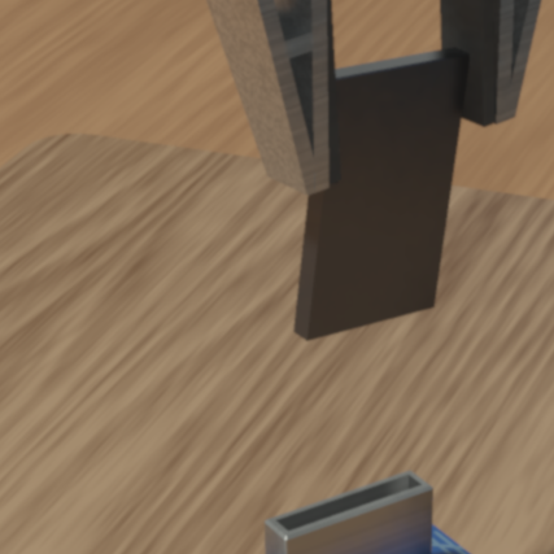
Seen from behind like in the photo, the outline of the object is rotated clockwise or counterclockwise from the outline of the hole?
counterclockwise
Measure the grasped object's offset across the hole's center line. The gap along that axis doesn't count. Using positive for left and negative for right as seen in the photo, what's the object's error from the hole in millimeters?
-2.0 mm
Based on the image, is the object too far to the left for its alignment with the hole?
No
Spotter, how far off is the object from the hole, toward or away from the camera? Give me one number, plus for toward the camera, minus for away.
-1.3 mm
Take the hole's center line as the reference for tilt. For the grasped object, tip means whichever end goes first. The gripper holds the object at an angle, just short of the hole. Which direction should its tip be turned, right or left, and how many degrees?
Right, 6.2 degrees
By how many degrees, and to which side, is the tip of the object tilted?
6.2° to the left
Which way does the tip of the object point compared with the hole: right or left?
Left
